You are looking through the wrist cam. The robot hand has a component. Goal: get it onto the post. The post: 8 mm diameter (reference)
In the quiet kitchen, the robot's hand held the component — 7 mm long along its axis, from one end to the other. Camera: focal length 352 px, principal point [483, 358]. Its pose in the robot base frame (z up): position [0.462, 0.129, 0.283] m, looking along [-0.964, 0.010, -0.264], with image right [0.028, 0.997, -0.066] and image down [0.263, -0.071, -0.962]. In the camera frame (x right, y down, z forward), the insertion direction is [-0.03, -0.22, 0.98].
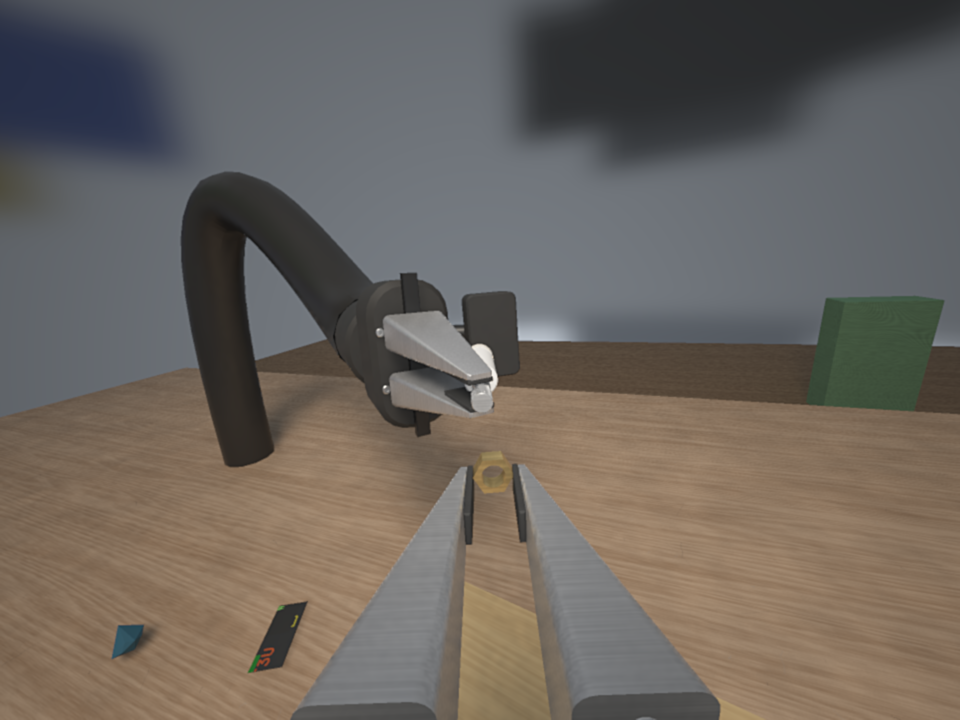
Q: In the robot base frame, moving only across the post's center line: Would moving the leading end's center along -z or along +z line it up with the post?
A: +z
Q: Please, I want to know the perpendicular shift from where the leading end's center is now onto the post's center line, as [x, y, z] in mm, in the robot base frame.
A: [-1.2, -1.9, 25.4]
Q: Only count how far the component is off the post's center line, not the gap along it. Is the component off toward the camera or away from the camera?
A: away from the camera
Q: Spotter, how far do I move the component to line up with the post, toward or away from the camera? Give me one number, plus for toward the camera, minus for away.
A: +25 mm
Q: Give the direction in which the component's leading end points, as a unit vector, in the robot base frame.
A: [-1.00, -0.04, -0.06]
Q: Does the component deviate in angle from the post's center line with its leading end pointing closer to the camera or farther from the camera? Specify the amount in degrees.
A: 1.0° farther
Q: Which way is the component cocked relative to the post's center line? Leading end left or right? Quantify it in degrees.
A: 2.2° left
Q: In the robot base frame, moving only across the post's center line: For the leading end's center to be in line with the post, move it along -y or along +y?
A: -y
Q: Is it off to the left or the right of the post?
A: right
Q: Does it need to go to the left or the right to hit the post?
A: left
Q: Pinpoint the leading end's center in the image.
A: [491, 467]
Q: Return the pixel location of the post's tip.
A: [482, 403]
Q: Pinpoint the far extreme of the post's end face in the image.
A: [483, 413]
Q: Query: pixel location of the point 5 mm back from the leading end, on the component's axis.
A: [493, 473]
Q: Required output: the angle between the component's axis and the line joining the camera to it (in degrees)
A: 29.1
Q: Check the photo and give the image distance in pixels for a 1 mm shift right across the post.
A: 2.7
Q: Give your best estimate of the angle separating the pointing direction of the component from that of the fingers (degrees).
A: 4.0
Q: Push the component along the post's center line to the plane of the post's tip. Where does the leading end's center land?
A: [491, 466]
